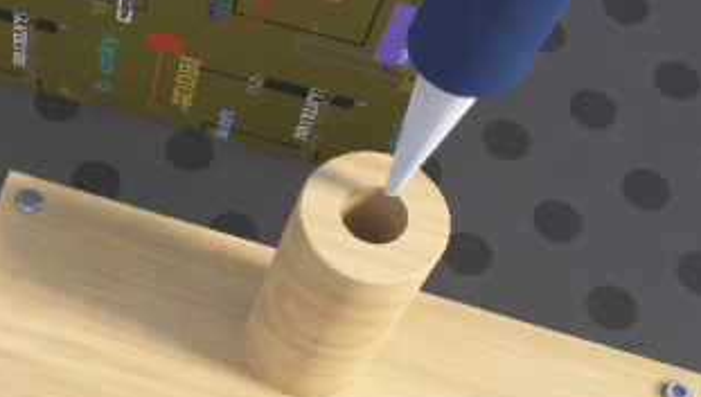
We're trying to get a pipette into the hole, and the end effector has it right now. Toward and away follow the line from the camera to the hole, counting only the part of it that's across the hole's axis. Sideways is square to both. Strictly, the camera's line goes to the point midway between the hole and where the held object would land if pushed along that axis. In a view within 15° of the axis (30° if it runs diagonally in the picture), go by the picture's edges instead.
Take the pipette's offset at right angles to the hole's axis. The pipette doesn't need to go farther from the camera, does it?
No, it doesn't.
